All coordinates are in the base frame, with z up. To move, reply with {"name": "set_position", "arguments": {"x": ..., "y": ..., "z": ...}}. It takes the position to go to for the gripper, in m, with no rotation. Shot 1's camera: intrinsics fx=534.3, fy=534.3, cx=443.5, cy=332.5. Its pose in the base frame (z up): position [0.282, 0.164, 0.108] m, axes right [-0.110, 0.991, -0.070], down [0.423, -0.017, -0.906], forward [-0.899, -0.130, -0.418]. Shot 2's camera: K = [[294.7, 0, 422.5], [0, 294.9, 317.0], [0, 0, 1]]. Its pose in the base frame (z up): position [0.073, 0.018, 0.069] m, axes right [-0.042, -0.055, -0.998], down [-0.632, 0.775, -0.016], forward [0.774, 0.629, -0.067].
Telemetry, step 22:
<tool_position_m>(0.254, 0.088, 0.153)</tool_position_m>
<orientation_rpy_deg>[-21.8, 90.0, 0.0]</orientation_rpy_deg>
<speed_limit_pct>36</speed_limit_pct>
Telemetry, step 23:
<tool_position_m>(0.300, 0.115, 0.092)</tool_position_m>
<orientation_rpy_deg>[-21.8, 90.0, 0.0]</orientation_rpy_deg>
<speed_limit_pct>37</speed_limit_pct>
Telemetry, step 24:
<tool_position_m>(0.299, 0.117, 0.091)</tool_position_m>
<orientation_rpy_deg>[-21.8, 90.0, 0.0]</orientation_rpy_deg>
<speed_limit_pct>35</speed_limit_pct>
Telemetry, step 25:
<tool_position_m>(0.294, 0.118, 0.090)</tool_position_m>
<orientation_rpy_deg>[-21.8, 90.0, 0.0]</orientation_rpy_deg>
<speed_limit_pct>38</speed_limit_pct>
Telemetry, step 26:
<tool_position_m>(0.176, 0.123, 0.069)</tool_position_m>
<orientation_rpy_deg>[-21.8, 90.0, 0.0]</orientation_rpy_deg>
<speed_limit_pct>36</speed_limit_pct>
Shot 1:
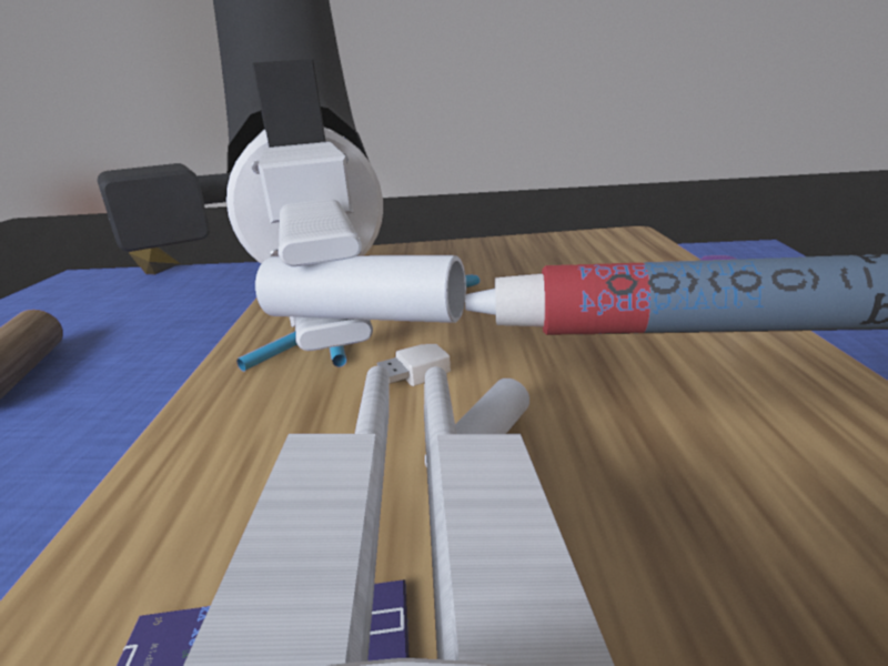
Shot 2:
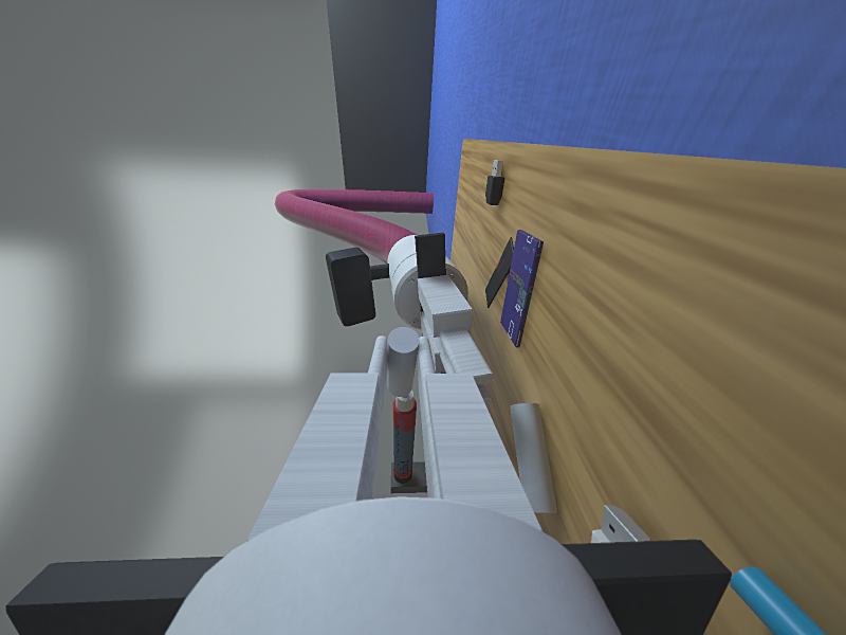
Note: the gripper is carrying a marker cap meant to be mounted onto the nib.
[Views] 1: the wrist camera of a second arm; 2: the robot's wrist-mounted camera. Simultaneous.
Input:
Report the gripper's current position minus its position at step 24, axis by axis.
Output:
(-0.123, 0.006, -0.022)

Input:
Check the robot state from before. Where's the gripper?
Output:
(0.176, 0.123, 0.069)
